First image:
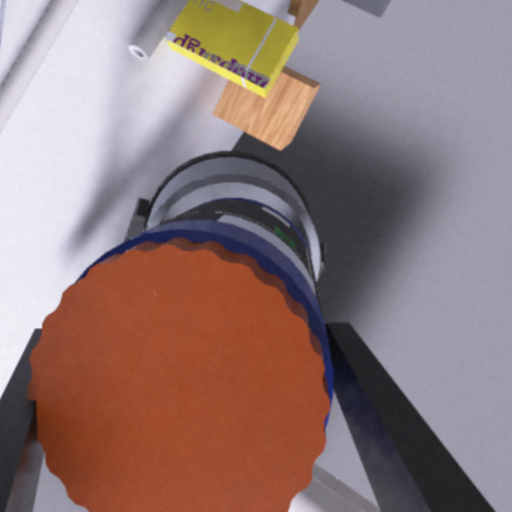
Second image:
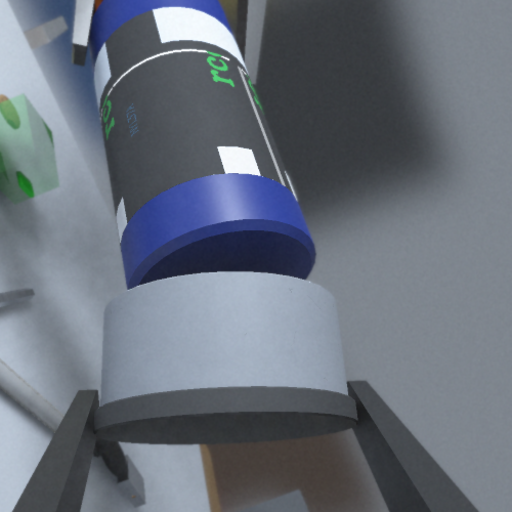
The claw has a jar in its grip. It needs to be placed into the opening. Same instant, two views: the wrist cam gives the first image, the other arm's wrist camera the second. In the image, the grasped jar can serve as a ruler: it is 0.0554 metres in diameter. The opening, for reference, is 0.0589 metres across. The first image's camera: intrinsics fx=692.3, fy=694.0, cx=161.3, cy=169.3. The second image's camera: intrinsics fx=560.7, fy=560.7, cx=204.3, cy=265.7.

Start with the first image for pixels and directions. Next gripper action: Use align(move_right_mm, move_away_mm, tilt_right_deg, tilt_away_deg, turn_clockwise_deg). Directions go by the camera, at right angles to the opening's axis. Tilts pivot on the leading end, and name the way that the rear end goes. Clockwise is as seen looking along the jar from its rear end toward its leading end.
align(-0.9, -2.6, 6, 13, 0)
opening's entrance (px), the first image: (230, 260)
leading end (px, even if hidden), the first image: (234, 274)
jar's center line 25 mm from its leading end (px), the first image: (227, 287)
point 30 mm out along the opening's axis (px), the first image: (233, 293)
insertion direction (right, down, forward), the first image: [0.06, -0.23, 0.97]
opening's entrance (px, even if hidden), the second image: (219, 313)
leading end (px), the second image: (224, 285)
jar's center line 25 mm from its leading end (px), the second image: (206, 218)
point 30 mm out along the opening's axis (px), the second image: (215, 220)
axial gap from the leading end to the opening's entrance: 7.8 mm
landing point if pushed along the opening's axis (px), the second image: (226, 311)
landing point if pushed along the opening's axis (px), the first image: (233, 266)
